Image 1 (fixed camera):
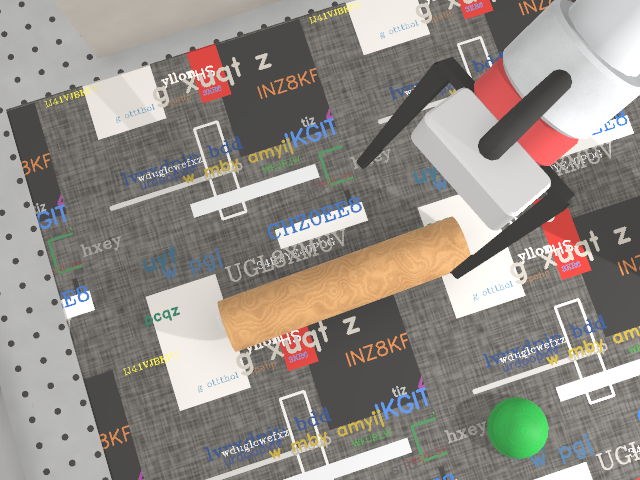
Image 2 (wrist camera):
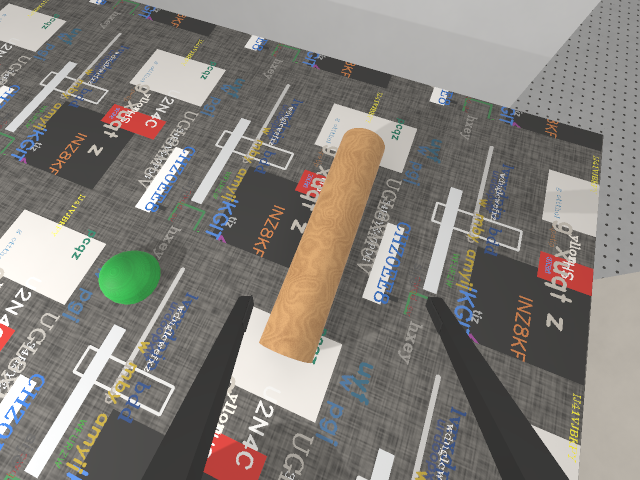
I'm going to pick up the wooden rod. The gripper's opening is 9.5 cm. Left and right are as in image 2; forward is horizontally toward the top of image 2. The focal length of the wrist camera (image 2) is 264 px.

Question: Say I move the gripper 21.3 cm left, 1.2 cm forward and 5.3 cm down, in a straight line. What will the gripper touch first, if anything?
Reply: Nothing

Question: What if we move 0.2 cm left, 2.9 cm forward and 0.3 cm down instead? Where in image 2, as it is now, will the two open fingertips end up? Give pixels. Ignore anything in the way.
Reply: [255, 250] and [416, 251]

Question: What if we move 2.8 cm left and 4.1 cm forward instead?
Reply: [212, 230] and [371, 230]

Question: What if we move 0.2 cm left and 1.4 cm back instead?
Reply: [248, 326] and [426, 327]

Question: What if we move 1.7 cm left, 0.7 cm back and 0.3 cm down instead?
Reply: [221, 314] and [394, 315]
